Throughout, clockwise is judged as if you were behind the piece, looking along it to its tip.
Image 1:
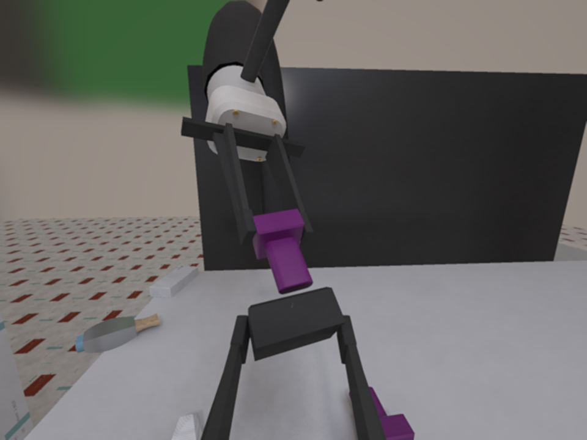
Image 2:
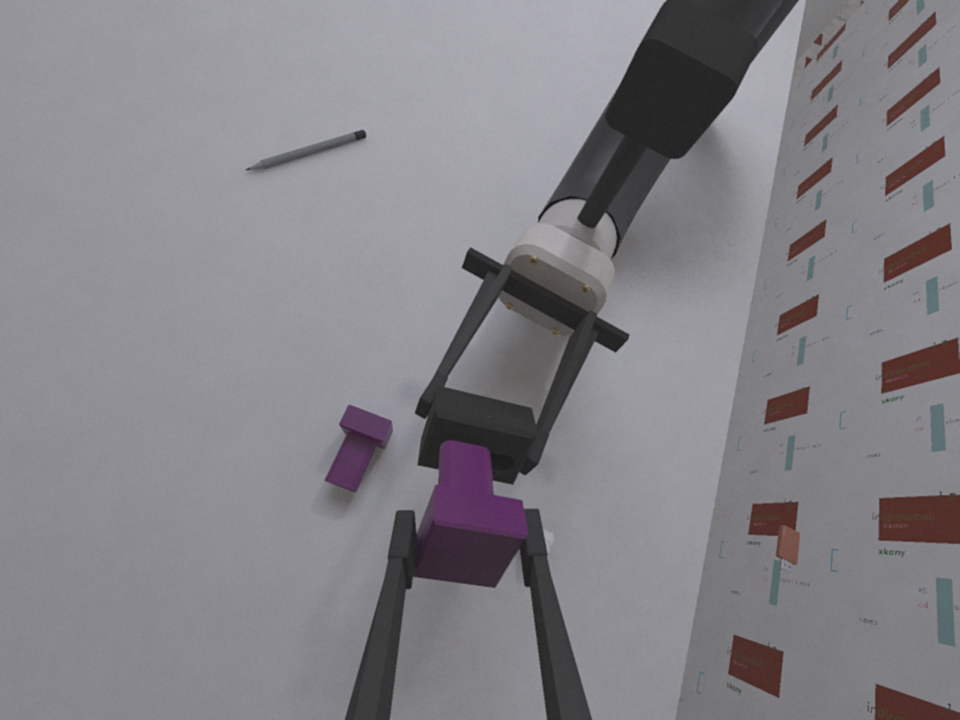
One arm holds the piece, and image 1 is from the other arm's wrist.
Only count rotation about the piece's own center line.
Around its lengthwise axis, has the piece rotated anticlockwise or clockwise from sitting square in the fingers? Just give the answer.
clockwise
